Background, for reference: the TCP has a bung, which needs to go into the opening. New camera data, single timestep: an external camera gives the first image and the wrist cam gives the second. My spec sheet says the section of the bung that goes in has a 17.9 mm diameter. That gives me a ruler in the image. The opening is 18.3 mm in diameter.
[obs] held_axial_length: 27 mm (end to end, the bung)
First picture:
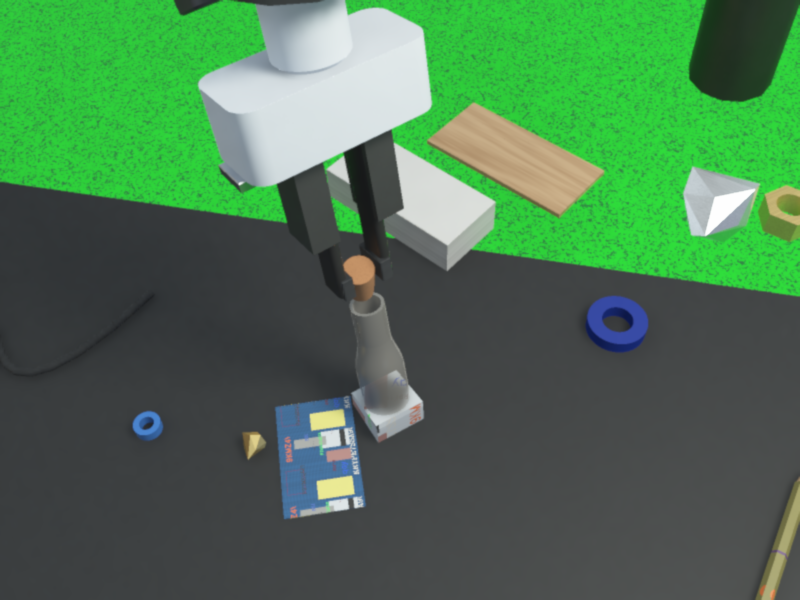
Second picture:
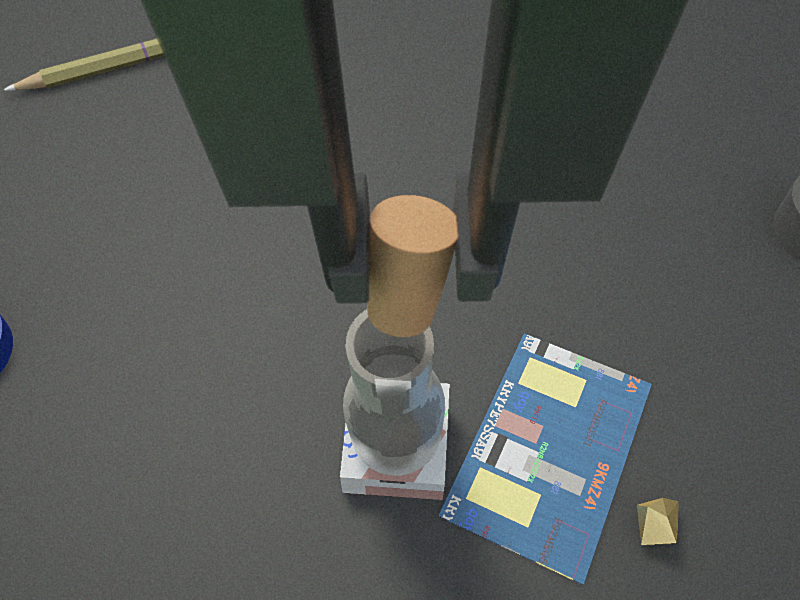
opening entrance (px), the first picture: (366, 304)
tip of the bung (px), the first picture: (361, 290)
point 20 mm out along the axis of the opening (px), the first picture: (361, 280)
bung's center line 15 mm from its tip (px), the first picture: (359, 279)
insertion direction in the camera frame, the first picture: [0.13, 0.73, 0.67]
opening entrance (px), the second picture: (389, 343)
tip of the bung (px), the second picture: (399, 312)
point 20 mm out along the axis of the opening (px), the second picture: (387, 313)
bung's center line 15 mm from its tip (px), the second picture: (408, 265)
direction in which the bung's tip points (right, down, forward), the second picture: [-0.12, 0.71, 0.69]
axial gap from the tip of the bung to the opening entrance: 14.9 mm
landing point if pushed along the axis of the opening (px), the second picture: (400, 335)
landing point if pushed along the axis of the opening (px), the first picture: (365, 307)
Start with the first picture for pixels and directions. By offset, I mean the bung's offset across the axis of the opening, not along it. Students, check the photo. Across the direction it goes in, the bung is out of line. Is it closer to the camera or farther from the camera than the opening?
Closer
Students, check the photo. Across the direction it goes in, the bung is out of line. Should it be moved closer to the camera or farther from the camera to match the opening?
Farther
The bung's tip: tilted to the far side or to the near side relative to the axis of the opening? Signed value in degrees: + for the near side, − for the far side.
-23
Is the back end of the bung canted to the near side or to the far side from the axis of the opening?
near side
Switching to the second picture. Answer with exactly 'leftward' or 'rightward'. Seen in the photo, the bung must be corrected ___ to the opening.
leftward
